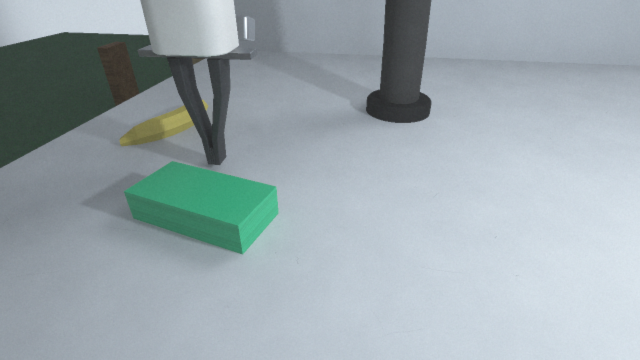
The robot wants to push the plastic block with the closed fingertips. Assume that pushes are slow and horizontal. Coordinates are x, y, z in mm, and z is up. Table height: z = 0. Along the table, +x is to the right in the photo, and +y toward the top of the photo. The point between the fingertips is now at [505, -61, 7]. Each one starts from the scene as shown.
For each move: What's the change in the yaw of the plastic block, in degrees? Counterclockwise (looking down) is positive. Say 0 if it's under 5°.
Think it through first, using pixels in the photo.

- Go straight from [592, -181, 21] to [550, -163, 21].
Center of mass: [203, 202]
Path: [291, 221] to [239, 206]
The line of the push goes through the center of mass.
That leaves almost no lever to turn it.
Answer: 0

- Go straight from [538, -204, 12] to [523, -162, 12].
Center of mass: [203, 202]
Path: [214, 251] to [207, 214]
Looking along the push, its line passes 2 mm right of the center of mass.
The fingertip meets that side 44° from head-on, so it slides along it, and the force ends up right of the center of mass.
That turns it counterclockwise.
Answer: 15

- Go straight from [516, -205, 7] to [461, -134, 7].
Center of mass: [203, 202]
Path: [183, 257] to [147, 200]
Looking along the push, its line passes 35 mm left of the center of mass.
Pushing on the left turns it clockwise.
Answer: -20

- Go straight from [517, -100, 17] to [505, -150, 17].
Center of mass: [203, 202]
Path: [218, 170] to [189, 201]
Looking along the push, its line passes 10 mm right of the center of mass.
Pushing on the right turns it counterclockwise.
Answer: 28

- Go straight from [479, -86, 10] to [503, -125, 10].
Center of mass: [203, 202]
Path: [184, 169] to [197, 191]
Looking along the push, its line passes 1 mm left of the center of mass.
The fingertip meets that side 54° from head-on, so it slides along it, and the force ends up right of the center of mass.
That turns it counterclockwise.
Answer: 15
